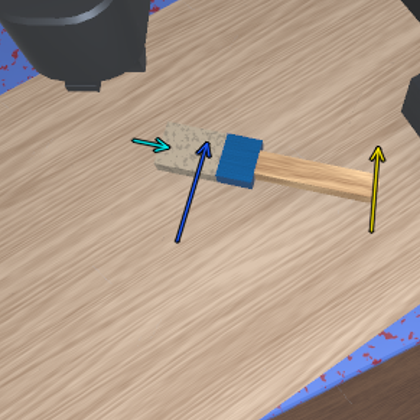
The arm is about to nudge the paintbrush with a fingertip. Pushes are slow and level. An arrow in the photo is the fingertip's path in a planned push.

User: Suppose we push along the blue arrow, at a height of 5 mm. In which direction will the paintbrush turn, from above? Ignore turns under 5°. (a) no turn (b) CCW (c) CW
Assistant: c
